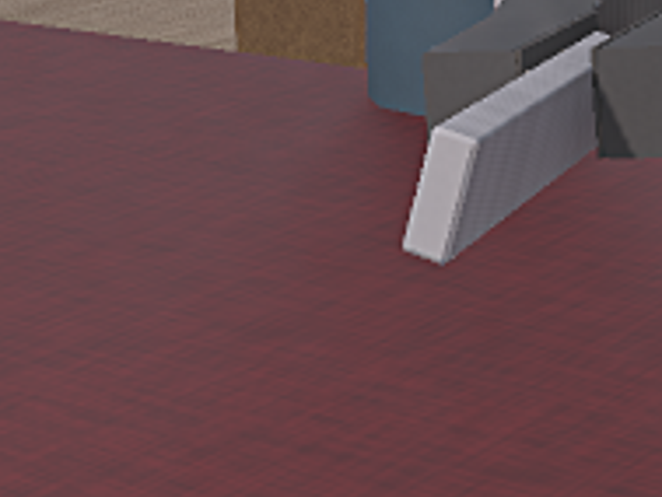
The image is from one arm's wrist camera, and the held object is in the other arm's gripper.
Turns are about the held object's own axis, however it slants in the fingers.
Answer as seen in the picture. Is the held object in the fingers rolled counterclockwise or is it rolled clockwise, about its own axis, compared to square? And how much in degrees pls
Clockwise, 19 degrees
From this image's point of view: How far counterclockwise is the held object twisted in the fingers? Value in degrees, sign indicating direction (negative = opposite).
-19
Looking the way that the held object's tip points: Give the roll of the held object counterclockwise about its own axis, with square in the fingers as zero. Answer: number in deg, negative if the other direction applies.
19
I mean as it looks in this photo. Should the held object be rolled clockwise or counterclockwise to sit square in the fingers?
Counterclockwise
